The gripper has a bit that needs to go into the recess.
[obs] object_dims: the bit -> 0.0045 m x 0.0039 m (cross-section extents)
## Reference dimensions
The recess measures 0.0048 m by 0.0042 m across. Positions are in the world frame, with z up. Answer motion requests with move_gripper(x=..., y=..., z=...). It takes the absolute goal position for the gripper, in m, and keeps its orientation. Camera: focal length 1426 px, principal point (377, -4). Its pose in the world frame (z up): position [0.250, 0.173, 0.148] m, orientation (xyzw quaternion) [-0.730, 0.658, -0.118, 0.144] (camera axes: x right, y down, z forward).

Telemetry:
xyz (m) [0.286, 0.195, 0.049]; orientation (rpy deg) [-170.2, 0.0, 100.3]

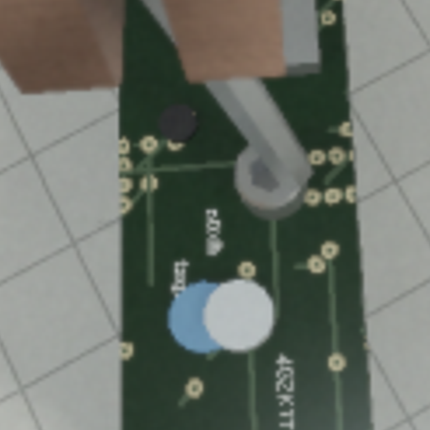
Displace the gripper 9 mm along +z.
move_gripper(x=0.286, y=0.195, z=0.058)

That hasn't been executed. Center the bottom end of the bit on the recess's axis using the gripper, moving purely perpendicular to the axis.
move_gripper(x=0.286, y=0.198, z=0.049)
